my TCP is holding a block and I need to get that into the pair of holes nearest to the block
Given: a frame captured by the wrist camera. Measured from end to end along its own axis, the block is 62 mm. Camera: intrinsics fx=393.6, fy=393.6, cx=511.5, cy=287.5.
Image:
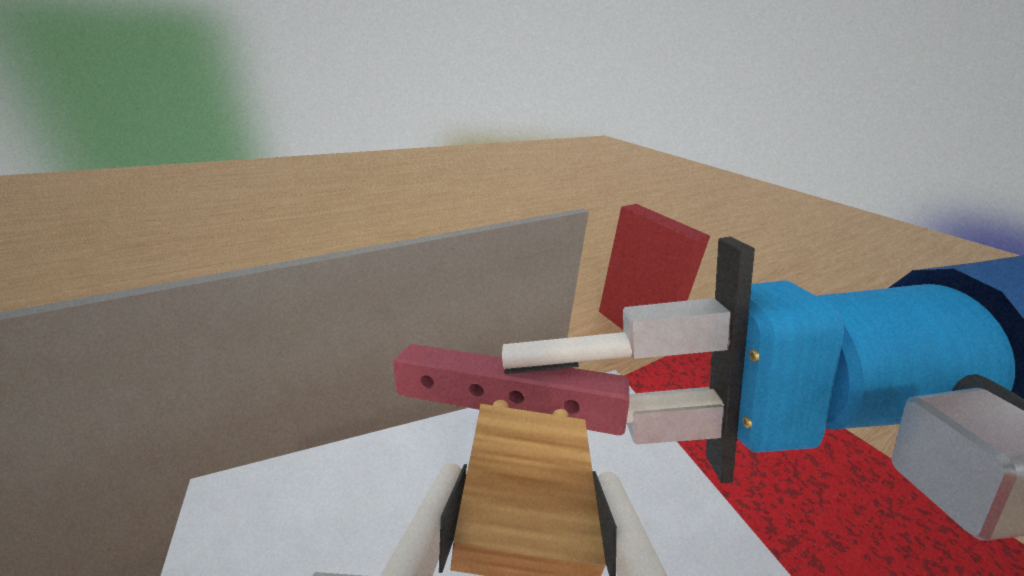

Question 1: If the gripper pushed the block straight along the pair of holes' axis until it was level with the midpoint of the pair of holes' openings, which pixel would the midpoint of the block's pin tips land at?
[536, 392]
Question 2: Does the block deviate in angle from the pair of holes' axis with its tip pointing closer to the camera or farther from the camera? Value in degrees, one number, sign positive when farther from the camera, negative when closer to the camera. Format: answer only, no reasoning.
-1
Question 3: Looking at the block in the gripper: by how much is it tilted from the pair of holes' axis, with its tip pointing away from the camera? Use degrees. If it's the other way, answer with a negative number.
-1
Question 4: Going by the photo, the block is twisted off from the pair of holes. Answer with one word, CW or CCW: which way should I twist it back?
CCW
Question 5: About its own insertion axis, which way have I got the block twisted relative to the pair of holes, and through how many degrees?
Clockwise, through 8 degrees.
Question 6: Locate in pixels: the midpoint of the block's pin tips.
[530, 409]
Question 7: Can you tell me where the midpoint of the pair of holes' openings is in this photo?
[543, 402]
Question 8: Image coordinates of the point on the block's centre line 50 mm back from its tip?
[527, 525]
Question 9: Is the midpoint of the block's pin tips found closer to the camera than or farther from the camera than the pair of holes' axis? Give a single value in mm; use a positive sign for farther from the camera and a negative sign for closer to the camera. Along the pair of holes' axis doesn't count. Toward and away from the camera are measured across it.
-4.1
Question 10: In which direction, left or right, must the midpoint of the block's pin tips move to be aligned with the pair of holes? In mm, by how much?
right, 4.3 mm
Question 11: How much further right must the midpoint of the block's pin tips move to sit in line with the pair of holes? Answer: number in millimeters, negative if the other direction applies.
4.3
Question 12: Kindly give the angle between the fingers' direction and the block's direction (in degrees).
28°
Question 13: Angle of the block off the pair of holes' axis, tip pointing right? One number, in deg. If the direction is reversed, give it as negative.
-12
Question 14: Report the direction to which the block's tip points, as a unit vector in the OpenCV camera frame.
[0.06, -0.42, 0.90]
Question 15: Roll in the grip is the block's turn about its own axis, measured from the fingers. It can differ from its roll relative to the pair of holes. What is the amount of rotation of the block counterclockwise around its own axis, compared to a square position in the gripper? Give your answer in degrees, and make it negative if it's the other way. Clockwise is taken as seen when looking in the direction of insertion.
-8
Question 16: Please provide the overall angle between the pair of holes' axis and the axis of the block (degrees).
12°
